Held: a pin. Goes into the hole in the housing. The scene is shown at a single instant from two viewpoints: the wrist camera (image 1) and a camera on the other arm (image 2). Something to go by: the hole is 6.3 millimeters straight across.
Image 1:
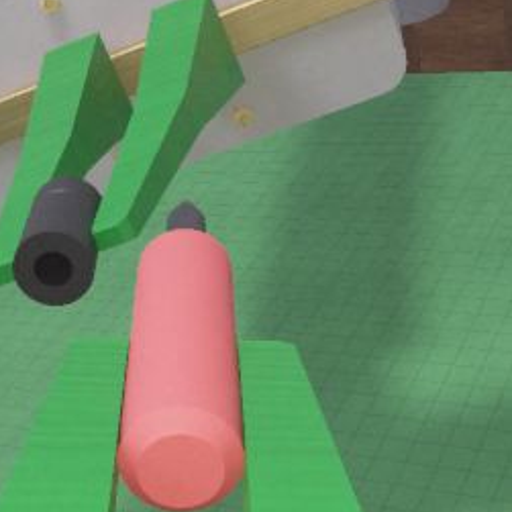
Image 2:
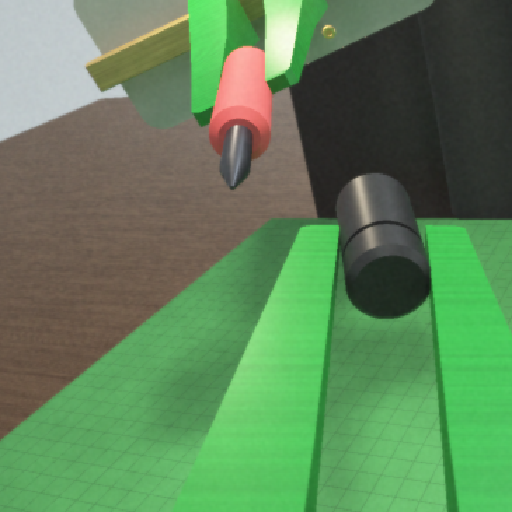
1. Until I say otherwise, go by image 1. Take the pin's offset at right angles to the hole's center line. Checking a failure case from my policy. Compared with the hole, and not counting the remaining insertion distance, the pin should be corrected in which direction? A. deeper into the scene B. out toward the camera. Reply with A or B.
A
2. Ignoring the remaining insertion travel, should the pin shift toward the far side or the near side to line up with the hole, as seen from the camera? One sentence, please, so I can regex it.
It should shift toward the far side.
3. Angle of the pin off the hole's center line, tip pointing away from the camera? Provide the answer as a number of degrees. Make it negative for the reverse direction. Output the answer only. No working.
0
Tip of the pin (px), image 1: x=186, y=202
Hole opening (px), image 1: x=53, y=269
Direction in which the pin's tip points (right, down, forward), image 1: [-0.01, -0.44, 0.90]
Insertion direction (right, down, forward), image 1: [-0.01, -0.44, 0.90]
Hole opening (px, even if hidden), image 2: x=373, y=207
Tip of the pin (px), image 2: x=232, y=188
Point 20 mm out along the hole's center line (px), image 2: x=363, y=163
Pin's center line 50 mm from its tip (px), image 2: x=245, y=98
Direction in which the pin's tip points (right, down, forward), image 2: [0.11, 0.44, -0.89]
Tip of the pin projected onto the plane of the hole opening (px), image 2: x=231, y=195
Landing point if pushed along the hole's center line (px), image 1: x=186, y=194
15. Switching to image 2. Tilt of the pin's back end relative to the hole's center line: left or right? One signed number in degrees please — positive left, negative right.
0
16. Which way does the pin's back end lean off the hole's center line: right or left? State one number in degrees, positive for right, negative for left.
0
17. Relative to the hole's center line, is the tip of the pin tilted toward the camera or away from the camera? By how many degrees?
0 degrees
